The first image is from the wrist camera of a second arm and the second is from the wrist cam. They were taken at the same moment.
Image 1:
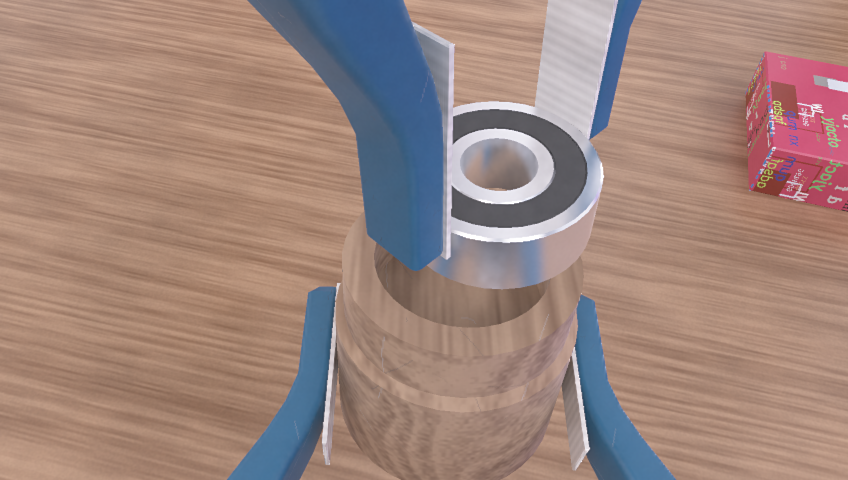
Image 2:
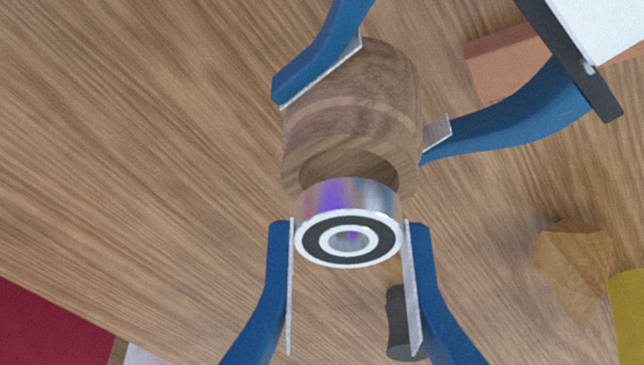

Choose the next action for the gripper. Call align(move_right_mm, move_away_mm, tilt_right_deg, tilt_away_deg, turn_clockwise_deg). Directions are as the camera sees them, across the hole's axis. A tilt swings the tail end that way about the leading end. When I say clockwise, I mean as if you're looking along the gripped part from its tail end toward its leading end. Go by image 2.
align(-0.3, 4.8, -5, 0, 0)
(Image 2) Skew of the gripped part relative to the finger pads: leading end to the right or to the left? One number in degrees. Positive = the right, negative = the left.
0
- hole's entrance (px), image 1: (462, 257)
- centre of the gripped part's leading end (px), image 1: (494, 213)
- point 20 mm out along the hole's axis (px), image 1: (475, 157)
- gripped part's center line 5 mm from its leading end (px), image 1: (496, 187)
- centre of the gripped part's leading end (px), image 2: (347, 209)
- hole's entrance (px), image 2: (348, 181)
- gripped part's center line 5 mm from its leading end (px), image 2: (348, 226)
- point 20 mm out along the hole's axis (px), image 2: (343, 243)
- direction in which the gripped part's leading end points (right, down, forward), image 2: [0.00, -0.79, 0.61]
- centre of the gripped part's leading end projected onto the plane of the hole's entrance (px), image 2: (350, 170)
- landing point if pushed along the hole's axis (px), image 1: (484, 274)
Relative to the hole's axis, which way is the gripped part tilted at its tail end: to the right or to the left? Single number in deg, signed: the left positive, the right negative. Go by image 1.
3
